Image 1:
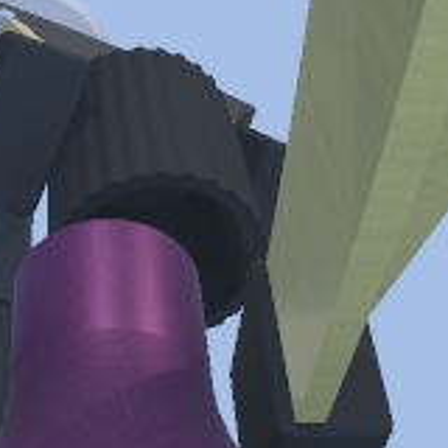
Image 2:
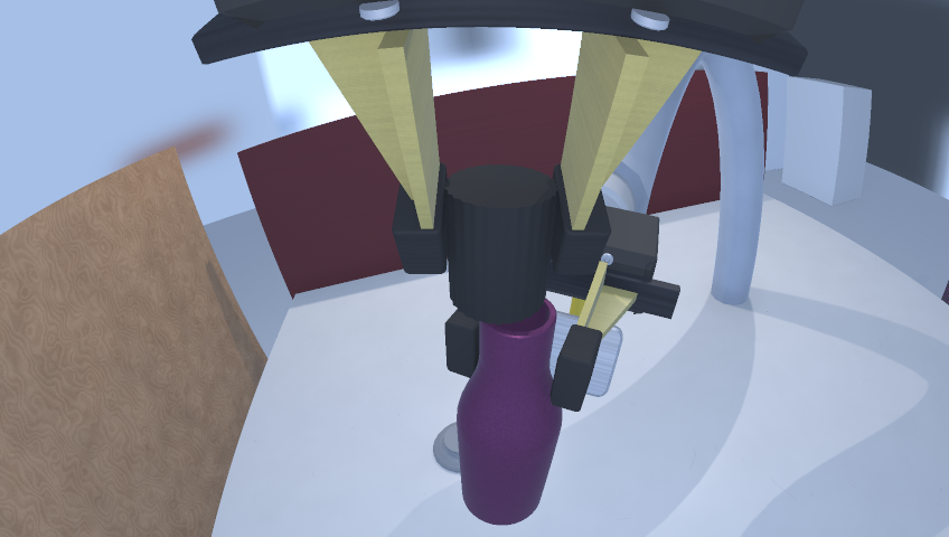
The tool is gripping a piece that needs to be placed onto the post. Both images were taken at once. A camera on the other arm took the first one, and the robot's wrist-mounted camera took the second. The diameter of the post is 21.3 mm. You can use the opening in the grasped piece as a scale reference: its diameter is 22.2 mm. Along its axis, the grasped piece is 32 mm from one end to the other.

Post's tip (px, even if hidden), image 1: (106, 289)
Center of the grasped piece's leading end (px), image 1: (159, 263)
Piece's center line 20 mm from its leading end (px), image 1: (145, 170)
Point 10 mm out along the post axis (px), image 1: (104, 234)
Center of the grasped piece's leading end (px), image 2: (497, 291)
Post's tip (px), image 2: (518, 310)
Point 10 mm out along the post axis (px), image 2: (520, 280)
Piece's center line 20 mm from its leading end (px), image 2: (499, 227)
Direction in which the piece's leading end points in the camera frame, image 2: [0.01, 0.82, 0.57]
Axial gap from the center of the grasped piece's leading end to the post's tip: 0.4 cm
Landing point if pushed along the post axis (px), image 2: (497, 304)
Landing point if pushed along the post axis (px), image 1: (161, 287)
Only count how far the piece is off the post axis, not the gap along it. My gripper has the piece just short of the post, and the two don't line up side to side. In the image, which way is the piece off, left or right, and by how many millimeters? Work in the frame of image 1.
Right, 6 mm
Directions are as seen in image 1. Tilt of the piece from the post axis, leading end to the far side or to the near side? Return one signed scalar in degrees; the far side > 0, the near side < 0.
-2
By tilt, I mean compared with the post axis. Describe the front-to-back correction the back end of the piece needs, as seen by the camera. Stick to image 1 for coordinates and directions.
Leaning toward the camera
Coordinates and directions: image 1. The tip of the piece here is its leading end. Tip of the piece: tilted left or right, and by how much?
Right by 2°
